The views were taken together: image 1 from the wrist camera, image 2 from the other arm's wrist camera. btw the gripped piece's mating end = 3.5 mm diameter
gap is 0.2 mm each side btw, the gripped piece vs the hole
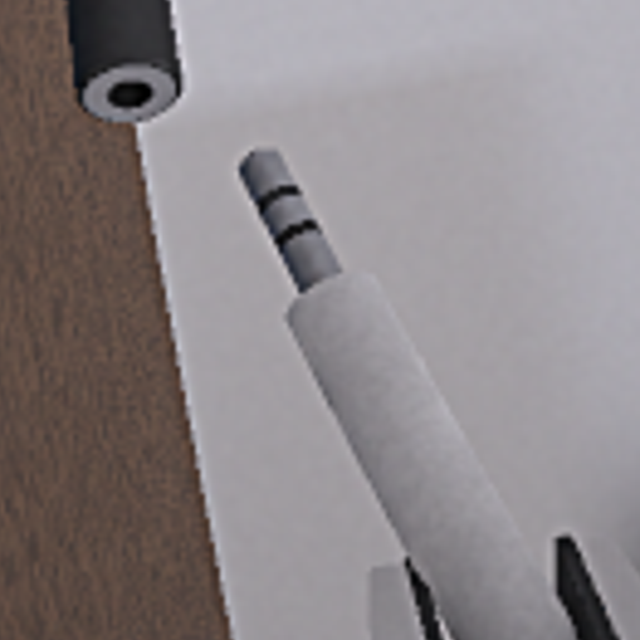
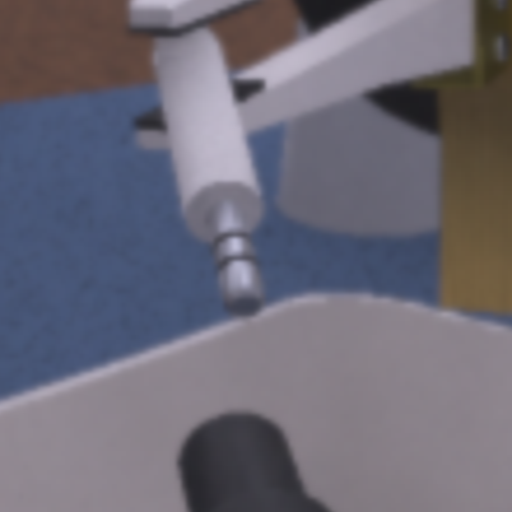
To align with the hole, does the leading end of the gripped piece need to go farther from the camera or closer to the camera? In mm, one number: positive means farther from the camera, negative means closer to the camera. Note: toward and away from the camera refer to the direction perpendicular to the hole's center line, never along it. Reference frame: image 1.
2.2

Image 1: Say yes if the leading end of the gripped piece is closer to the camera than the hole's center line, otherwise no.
yes

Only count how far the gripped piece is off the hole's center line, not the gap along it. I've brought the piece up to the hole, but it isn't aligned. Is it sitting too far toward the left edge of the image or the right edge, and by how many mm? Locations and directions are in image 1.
The right edge, 8.8 mm

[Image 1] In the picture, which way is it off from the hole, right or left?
right

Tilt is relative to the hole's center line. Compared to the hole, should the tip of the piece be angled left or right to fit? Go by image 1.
Right.

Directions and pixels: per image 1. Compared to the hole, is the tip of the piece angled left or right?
Left.

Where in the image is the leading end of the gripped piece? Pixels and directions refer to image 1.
(257, 158)

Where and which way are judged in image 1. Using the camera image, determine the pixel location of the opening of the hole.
(130, 94)

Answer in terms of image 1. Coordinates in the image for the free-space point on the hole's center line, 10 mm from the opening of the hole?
(144, 195)

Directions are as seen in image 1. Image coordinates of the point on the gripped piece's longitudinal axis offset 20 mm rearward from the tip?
(367, 367)

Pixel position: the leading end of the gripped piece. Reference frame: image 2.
(246, 306)

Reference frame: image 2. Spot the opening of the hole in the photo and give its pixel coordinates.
(233, 456)

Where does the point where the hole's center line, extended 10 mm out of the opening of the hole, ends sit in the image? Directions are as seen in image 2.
(216, 399)

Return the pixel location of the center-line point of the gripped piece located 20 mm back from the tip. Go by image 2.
(215, 176)

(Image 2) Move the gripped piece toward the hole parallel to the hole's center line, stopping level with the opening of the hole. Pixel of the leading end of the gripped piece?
(265, 357)

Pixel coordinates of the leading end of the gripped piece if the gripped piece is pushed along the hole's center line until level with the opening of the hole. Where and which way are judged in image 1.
(237, 60)
